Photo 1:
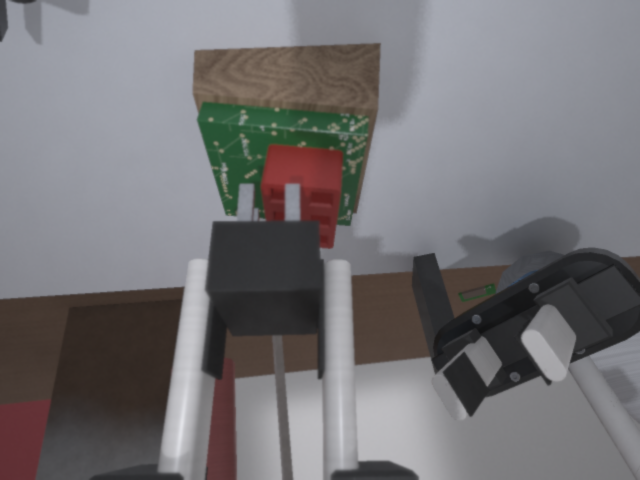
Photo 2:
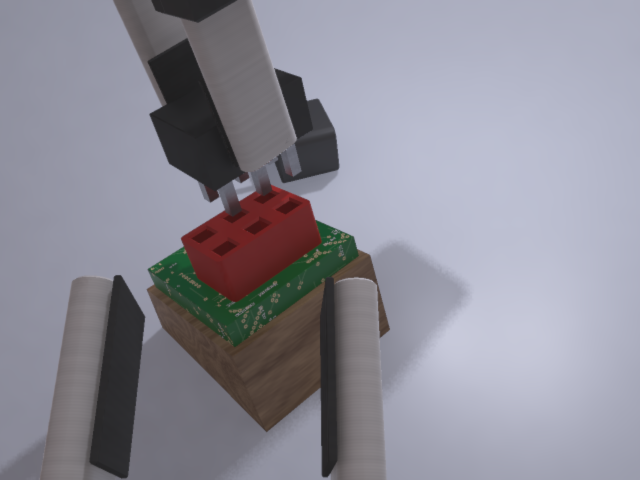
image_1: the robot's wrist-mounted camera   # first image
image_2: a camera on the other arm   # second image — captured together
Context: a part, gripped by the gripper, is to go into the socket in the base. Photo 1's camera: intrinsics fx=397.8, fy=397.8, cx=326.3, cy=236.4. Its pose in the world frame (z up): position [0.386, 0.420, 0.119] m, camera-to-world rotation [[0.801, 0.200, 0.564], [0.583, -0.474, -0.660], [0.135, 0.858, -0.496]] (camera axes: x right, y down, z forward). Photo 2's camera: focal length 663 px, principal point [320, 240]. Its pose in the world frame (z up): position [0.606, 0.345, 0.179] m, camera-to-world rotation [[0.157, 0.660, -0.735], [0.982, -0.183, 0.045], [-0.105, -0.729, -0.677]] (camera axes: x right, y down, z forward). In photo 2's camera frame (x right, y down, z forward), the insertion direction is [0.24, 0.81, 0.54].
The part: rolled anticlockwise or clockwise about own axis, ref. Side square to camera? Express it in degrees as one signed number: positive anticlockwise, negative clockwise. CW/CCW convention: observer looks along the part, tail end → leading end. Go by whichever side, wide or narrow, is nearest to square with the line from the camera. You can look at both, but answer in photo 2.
28
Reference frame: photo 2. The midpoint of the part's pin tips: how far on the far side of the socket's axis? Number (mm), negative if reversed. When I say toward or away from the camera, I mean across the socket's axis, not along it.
11.4
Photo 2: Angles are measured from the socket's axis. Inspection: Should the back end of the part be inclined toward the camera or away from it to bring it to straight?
The back end should be inclined 6° away from the camera.
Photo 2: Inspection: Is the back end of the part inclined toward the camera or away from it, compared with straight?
The back end is inclined 6° toward the camera.
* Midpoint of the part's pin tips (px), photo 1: [273, 211]
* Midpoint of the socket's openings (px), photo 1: [301, 220]
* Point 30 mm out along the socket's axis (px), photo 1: [290, 308]
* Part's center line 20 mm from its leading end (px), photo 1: [271, 274]
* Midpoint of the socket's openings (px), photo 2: [245, 220]
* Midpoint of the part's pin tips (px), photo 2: [253, 185]
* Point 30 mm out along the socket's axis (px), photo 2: [213, 131]
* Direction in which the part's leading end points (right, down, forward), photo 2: [0.19, 0.75, 0.63]
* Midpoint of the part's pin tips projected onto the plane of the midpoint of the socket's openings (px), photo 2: [257, 197]
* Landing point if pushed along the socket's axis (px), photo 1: [275, 199]
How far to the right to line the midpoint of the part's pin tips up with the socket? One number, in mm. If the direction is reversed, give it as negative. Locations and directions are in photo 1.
8.8
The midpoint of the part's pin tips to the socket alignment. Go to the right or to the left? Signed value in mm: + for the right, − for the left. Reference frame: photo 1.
8.8
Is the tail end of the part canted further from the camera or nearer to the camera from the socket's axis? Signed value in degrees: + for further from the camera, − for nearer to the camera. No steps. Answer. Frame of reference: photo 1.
1
